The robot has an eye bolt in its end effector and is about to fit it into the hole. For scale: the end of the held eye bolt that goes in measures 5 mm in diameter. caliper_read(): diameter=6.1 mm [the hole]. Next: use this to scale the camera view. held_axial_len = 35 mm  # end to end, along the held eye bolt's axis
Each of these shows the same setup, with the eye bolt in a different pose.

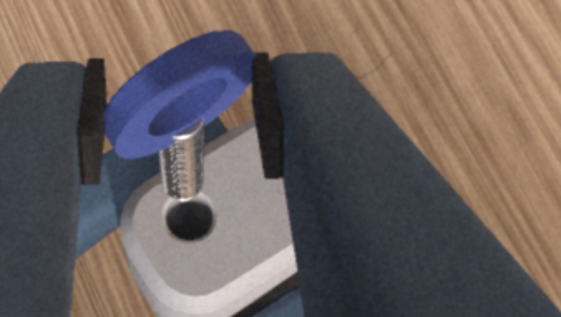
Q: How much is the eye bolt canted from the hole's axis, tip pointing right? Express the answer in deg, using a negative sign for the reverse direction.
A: 0
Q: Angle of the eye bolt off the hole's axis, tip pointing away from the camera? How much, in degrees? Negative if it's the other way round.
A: 0
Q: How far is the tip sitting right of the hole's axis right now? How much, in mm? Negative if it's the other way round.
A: -0.7

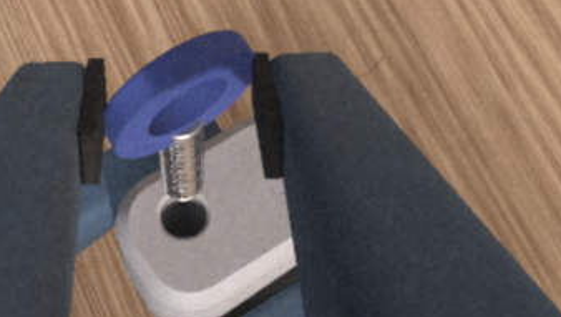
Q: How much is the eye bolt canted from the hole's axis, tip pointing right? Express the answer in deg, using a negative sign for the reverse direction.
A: 0
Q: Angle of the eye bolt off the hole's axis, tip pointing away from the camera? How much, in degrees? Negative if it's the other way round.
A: 0
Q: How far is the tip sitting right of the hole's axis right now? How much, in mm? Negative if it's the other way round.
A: 0.0

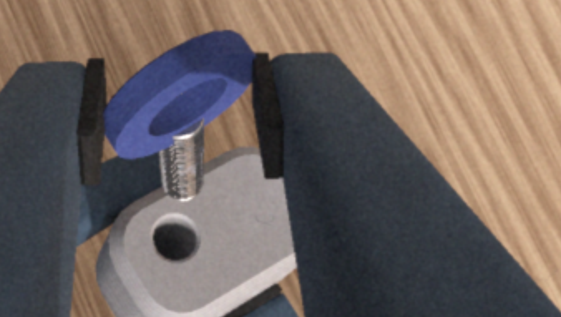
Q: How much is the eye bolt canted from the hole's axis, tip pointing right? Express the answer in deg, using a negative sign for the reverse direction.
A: 11
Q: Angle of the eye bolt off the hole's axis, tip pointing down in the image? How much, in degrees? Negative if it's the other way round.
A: 0
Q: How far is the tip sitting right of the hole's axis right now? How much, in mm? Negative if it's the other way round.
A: -3.4

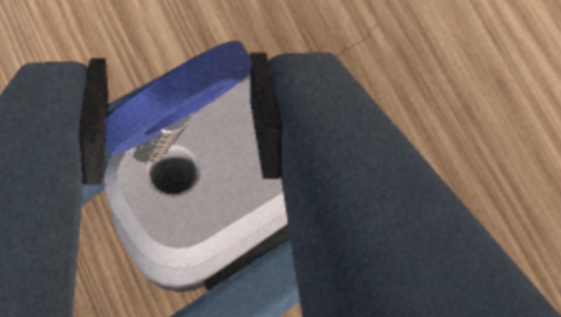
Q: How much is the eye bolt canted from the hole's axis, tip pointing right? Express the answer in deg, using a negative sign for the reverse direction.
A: -7
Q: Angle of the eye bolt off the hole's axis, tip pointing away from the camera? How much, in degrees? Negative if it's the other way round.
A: 11
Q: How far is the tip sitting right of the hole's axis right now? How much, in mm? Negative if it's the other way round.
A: -2.9

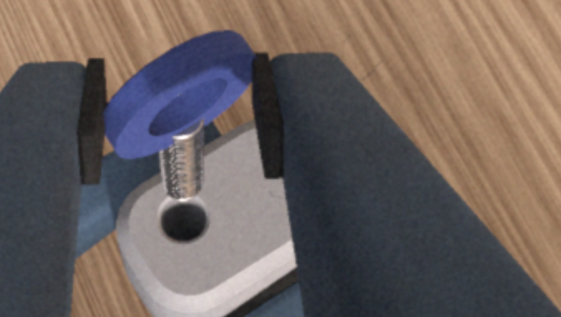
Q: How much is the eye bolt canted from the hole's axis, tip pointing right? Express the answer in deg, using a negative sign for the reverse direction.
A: 0
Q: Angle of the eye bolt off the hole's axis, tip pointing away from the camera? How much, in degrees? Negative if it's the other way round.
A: 0
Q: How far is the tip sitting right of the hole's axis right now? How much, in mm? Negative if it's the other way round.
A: 0.0

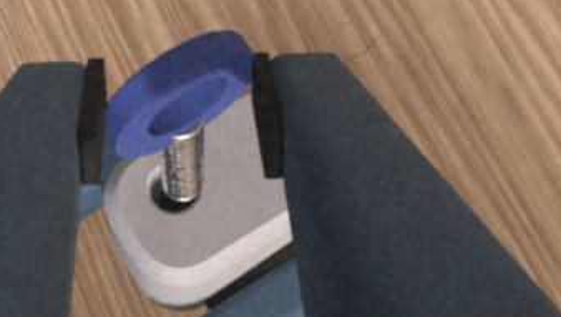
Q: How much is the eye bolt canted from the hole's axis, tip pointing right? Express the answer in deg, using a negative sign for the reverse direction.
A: 0
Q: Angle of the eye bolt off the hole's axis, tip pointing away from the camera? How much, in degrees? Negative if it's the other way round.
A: 0
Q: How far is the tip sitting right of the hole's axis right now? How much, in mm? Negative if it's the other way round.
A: 1.1

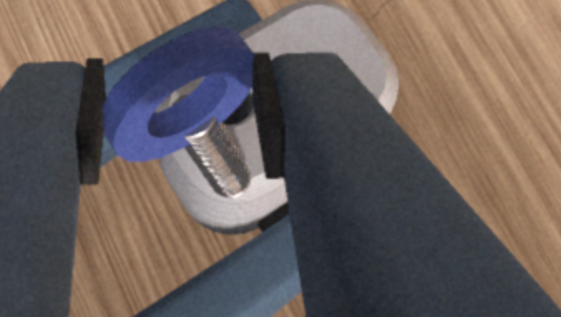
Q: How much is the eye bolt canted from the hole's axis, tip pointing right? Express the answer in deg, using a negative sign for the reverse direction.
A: 12
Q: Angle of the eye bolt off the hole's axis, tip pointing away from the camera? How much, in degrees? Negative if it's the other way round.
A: 2
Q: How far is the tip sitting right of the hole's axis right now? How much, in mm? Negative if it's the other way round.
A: 1.0

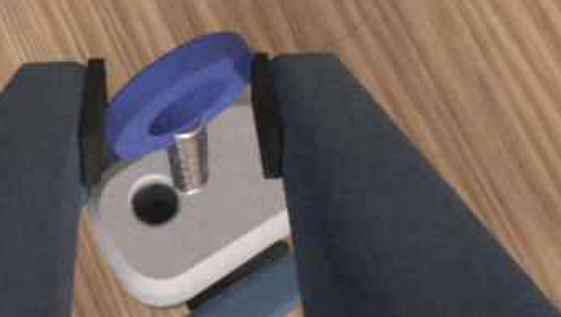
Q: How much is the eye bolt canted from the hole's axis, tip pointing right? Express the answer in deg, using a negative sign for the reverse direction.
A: 2
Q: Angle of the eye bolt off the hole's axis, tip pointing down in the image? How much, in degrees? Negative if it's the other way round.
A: 3
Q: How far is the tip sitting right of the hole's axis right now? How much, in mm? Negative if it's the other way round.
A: 4.4
